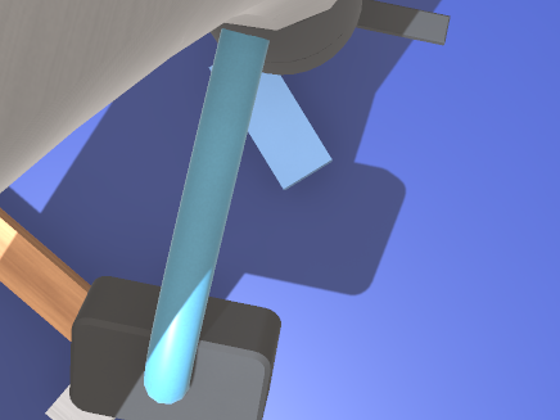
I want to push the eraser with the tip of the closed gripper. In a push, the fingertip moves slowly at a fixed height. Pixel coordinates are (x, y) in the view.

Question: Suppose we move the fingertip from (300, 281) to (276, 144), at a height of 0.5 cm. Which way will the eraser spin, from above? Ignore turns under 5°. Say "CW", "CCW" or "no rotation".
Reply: no rotation
